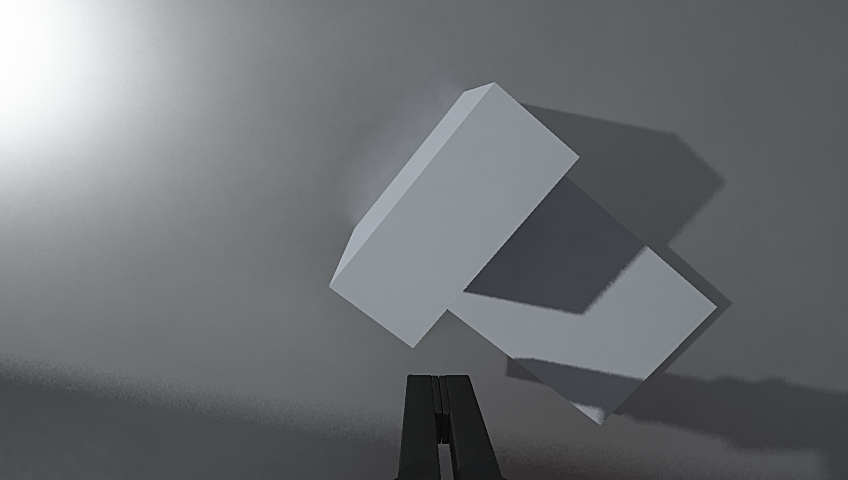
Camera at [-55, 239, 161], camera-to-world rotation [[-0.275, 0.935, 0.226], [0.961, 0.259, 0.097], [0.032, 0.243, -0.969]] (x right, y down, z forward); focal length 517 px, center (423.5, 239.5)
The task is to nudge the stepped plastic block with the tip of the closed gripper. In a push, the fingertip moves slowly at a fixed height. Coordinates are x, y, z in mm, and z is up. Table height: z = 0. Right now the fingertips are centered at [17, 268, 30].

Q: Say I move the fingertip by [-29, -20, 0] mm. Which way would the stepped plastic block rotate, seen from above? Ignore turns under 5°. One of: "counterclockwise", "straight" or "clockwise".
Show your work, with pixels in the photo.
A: The push goes from [437, 389] to [395, 279].
In the photo, it goes mostly up.
The center of mass is at [493, 238]. Projected to the push's height, it's at [500, 248].
The push's line passes left of the center of mass.
Pushing up, left of the center of mass, turns it clockwise.
Answer: clockwise

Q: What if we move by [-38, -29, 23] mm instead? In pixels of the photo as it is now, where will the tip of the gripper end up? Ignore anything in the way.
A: [364, 263]

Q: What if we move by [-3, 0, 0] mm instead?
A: [440, 380]

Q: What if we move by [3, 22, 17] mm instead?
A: [520, 453]

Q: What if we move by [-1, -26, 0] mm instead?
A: [347, 364]

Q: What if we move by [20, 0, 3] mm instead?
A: [418, 455]

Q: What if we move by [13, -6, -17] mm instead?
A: [406, 392]
